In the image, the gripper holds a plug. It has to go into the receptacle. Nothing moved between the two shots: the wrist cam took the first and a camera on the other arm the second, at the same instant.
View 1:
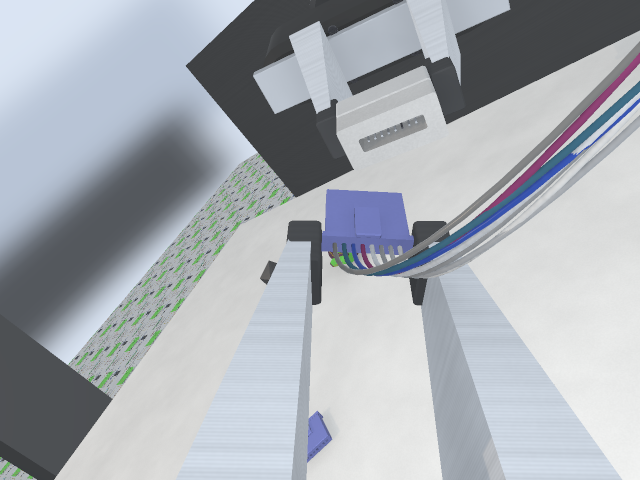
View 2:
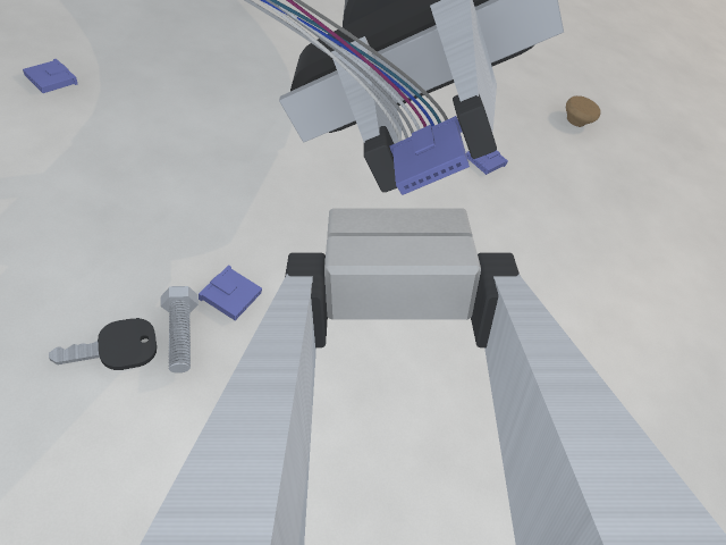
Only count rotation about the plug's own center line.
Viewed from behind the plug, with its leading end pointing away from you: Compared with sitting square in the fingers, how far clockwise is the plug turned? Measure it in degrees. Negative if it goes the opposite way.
+3
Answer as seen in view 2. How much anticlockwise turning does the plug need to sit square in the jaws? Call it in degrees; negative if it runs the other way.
-3
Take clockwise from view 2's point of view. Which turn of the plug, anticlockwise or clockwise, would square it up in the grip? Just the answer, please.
Clockwise
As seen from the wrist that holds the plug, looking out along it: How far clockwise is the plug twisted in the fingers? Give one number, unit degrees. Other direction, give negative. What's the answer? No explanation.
+3
